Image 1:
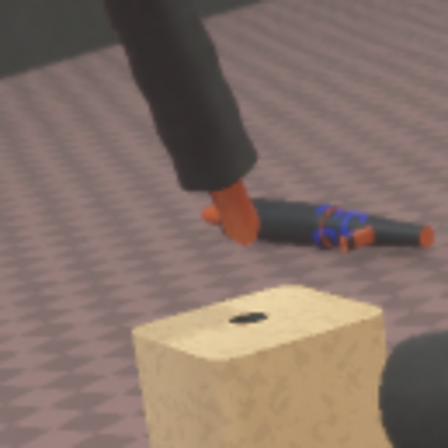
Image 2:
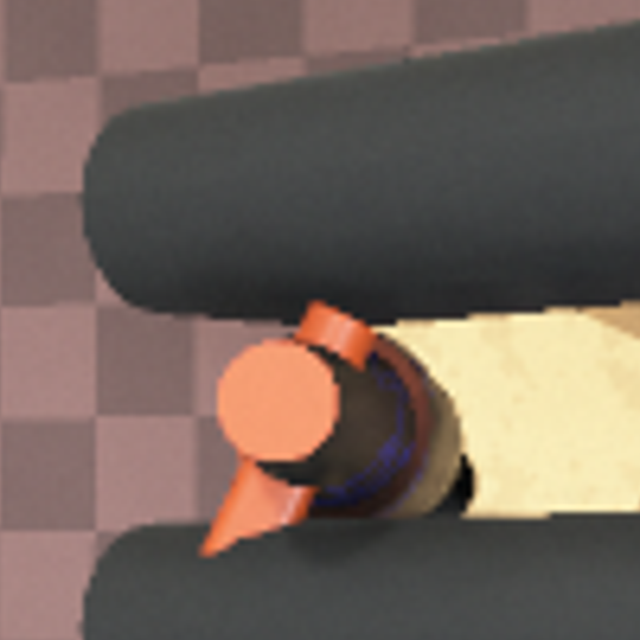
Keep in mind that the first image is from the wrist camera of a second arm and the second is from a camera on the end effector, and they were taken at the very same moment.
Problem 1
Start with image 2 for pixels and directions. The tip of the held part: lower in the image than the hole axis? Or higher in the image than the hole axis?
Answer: Higher
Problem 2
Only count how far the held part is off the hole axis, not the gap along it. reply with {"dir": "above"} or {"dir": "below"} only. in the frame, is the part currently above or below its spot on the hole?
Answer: {"dir": "above"}
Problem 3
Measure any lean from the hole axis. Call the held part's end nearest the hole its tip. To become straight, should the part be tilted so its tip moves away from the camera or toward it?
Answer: It should be tilted so its tip moves toward the camera.
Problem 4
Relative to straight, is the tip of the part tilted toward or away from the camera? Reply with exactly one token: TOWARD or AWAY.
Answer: AWAY
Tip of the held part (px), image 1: [247, 240]
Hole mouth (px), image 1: [249, 318]
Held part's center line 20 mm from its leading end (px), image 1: [194, 110]
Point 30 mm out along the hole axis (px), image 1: [219, 96]
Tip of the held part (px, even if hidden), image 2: [385, 447]
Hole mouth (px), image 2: [441, 483]
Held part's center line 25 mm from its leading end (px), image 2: [360, 436]
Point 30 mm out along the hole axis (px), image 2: [242, 469]
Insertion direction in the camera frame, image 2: [0.54, 0.00, 0.84]
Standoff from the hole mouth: 11.1 mm
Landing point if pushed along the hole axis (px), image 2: [453, 453]
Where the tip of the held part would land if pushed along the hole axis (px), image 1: [258, 320]
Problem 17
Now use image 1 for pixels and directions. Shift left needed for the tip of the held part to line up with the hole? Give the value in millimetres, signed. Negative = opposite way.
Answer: 1.2
